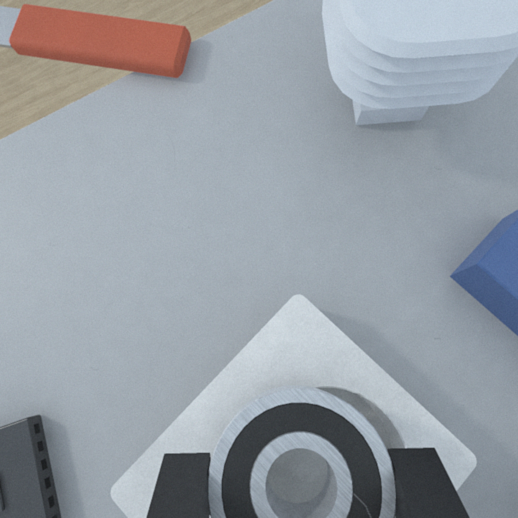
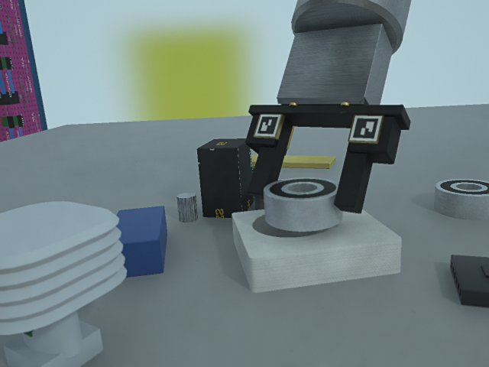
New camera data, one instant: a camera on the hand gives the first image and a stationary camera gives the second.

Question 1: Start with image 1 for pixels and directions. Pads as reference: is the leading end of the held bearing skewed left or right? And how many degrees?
0°
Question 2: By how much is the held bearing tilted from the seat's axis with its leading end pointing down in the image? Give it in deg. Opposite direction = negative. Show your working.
Leading end at (296, 468)
10 mm back along its center line: (299, 478)
If it were straight, that would be at (299, 479)
The difference has a component of 0.7 px up in the image
At about 4.21 px/mm, that's 0.7 / 4.21 = 0.2 mm
Its tail end leans asin(0.2 / 10) = 1° that way, so its leading end points down in the image
Answer: 1
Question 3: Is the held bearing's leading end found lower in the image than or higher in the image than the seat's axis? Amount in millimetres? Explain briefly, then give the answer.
Leading end at (296, 468), seat at (330, 469)
Gap along the axis ≈ 6.2 mm
Pushed straight in, it lands at (295, 463)
Its miss has a component of 5.9 px up in the image
Scale that way ≈ 3.65 px/mm
Offset = 5.9 / 3.65 = 1.6 mm
Answer: higher, 1.6 mm
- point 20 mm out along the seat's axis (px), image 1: (342, 490)
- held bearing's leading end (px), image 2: (303, 216)
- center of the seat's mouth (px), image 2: (290, 222)
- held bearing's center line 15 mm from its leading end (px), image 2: (302, 192)
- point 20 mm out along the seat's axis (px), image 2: (289, 191)
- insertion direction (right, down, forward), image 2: [0.06, 0.96, 0.26]
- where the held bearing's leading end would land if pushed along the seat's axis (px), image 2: (303, 226)
